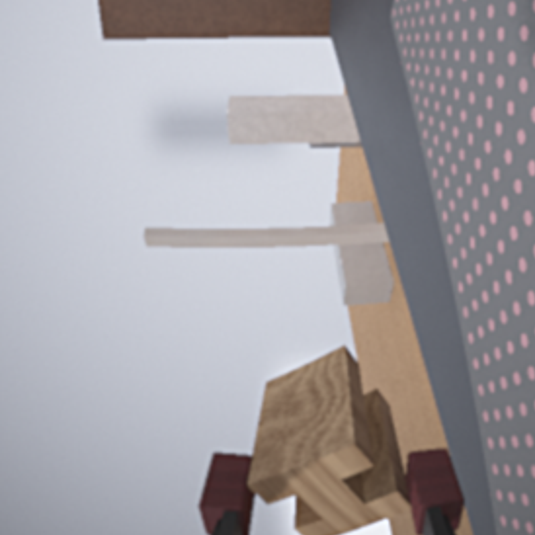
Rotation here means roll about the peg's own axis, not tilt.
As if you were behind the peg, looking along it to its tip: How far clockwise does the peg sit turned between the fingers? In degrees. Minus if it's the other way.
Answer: -29.8

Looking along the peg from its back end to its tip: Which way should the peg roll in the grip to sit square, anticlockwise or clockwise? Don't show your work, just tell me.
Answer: clockwise
